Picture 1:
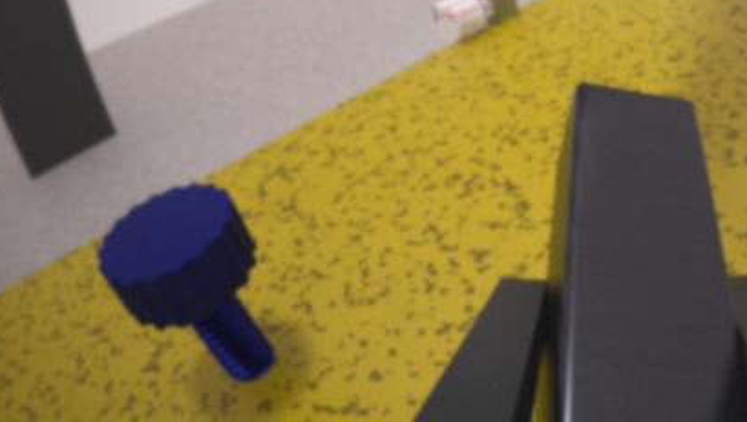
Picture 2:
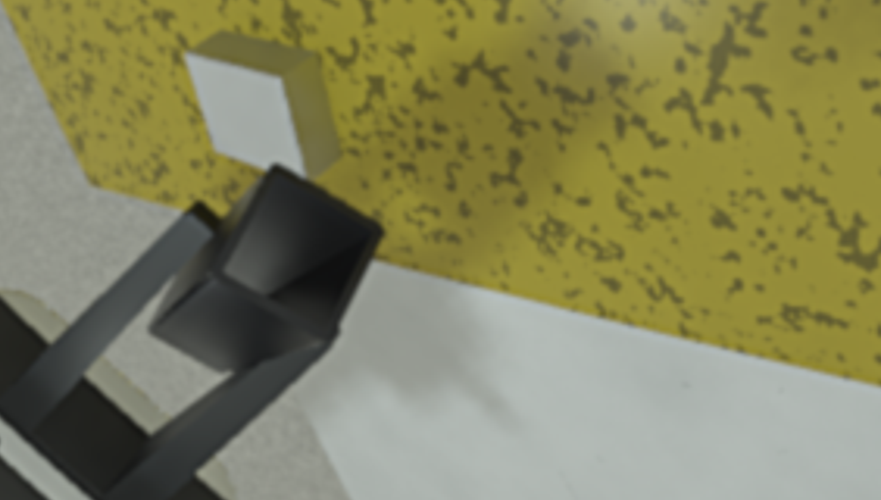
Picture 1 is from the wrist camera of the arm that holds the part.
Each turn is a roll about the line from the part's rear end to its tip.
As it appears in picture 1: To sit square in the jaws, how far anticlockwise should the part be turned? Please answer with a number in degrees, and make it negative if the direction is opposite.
12.8
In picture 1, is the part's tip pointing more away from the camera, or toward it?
away
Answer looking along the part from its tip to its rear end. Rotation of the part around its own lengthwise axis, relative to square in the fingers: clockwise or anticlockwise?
anticlockwise
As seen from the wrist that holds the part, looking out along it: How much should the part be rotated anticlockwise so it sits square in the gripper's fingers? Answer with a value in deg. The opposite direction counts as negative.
12.8
